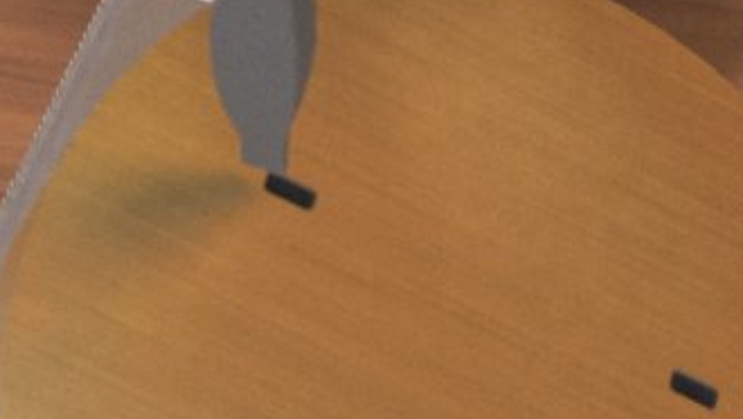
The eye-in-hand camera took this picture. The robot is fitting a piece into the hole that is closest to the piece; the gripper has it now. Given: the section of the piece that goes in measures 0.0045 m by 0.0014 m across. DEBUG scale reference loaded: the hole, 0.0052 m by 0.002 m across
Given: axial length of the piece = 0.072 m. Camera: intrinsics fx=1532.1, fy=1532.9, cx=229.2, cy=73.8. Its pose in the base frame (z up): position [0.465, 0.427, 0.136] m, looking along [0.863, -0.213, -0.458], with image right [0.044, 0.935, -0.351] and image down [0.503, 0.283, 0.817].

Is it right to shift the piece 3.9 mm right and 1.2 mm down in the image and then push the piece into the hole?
No. Tilt the piece's rear end 18° right and 7° down in the image, pivoting on its tip. Then make that move, and slide it straight in.

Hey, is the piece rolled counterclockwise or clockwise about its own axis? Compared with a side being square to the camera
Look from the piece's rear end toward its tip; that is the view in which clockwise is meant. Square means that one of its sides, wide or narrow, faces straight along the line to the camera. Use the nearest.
Clockwise

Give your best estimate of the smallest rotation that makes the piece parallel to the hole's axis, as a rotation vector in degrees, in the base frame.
[0, 0, -20]

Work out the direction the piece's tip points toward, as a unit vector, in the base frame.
[1.00, -0.02, 0.01]

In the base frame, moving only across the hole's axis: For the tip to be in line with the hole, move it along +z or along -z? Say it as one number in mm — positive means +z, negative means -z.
-0.3
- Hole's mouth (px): [290, 190]
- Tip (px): [264, 163]
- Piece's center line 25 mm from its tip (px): [263, 28]
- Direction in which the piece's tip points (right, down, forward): [0.02, 0.50, 0.86]
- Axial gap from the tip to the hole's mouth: 3.7 mm
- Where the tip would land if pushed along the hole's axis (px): [253, 175]
